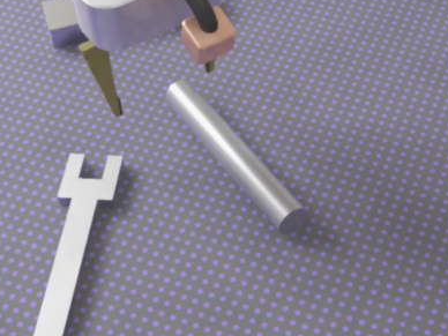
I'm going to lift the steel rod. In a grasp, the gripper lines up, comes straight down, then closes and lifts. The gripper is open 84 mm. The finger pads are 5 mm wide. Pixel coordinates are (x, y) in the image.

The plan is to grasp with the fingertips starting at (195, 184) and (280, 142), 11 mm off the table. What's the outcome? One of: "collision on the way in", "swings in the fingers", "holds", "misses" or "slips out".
holds
